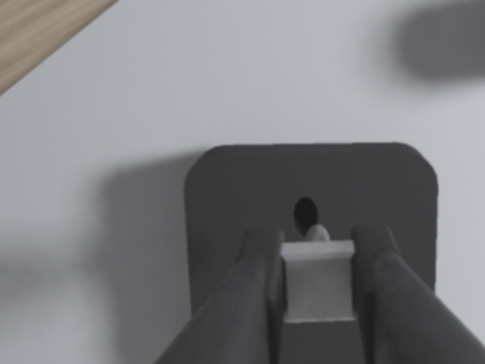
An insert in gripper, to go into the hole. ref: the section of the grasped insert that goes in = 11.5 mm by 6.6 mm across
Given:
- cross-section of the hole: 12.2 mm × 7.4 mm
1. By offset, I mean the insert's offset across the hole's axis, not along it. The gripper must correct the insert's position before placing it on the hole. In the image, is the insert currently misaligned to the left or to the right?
To the right
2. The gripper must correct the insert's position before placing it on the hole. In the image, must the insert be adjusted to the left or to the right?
To the left
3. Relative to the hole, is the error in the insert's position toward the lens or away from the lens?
Away from the lens
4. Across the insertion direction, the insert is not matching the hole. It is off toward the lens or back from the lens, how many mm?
Back from the lens, 1.7 mm.
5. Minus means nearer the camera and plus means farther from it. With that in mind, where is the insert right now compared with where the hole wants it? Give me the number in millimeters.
+1.7 mm
